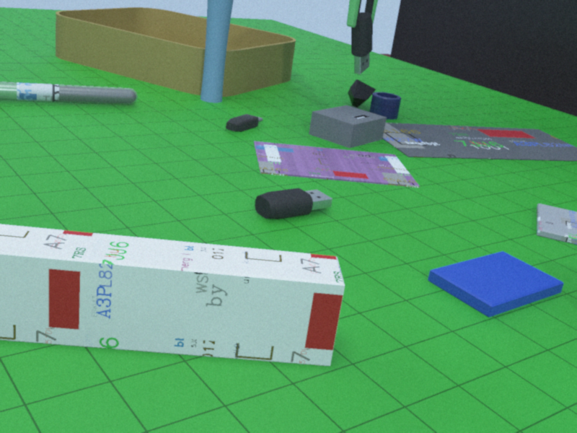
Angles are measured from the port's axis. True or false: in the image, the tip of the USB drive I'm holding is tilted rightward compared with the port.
True
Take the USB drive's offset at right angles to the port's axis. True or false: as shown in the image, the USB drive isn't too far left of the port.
False
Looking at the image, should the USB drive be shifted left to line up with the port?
No
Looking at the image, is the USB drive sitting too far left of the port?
Yes
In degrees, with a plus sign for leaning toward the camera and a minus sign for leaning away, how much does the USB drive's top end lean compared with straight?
+17°
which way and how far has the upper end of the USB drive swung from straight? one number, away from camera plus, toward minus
-17°
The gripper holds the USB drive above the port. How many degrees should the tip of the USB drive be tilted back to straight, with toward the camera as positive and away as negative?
+17°
